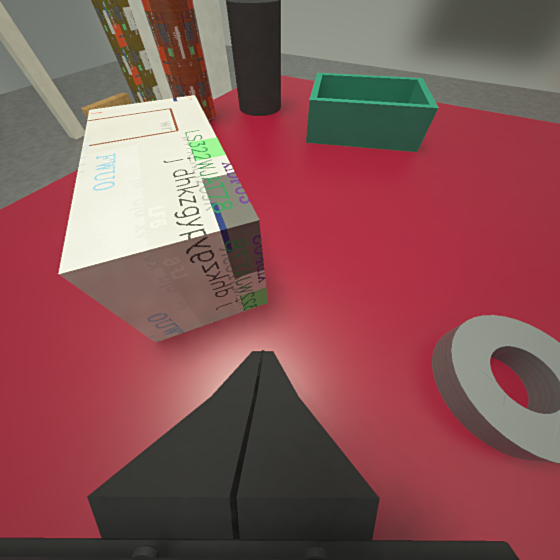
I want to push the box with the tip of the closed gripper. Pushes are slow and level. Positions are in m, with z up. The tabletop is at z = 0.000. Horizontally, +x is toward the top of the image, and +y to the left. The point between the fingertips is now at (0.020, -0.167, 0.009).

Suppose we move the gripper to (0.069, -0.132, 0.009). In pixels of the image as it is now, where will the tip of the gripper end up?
(216, 286)

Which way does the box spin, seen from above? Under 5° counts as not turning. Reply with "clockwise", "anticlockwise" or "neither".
neither

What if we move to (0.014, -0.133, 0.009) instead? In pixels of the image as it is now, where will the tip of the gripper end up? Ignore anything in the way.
(202, 368)
